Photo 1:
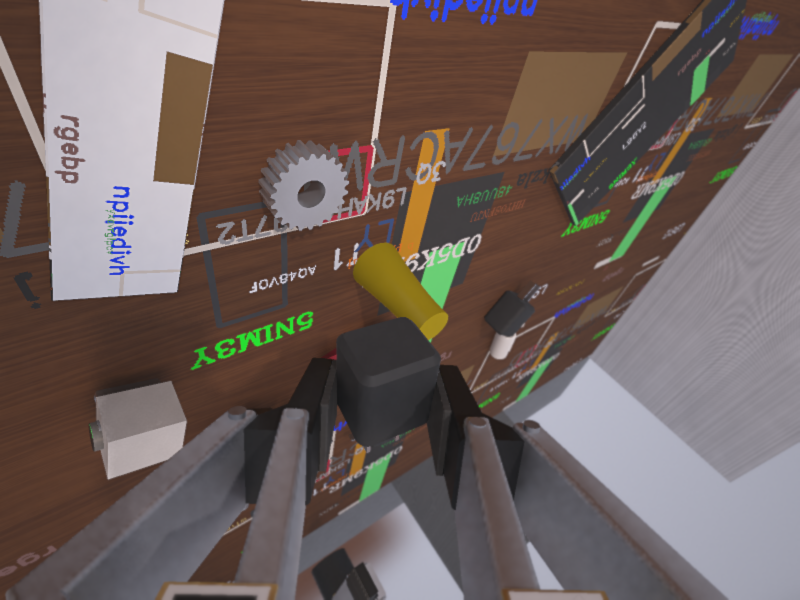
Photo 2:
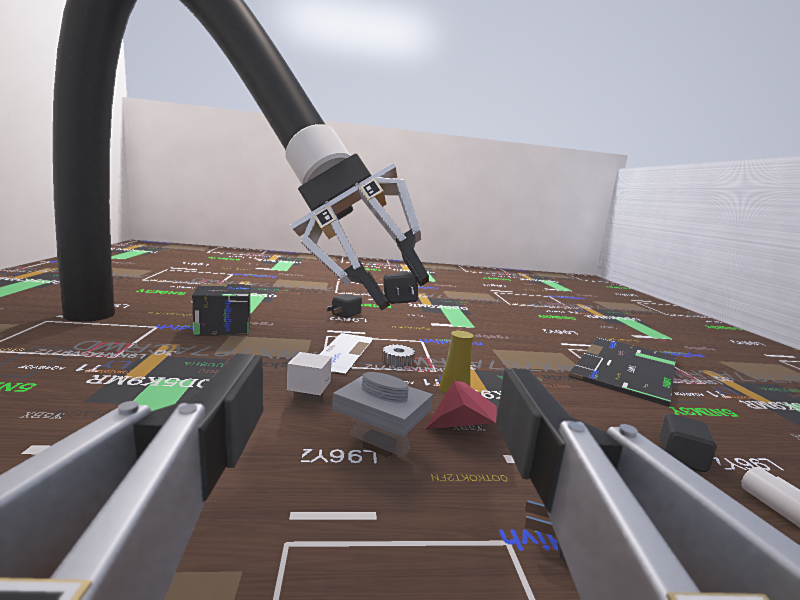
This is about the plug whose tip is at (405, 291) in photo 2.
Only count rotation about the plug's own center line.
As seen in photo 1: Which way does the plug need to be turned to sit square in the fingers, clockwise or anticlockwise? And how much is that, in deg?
Clockwise, 28°
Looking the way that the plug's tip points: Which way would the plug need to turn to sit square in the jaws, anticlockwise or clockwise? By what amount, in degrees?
Clockwise, 28°
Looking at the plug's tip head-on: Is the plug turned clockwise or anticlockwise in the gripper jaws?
Clockwise
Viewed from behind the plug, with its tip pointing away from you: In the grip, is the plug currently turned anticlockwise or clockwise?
Anticlockwise
